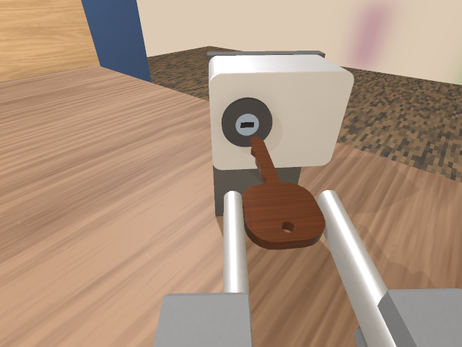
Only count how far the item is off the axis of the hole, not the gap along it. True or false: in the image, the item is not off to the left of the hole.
True
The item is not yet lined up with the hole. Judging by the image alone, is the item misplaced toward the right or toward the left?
Toward the right
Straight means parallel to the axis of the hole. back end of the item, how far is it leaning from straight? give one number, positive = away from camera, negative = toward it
+3°
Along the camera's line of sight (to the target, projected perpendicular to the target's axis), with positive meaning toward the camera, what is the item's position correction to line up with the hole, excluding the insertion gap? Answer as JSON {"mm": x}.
{"mm": -3.1}
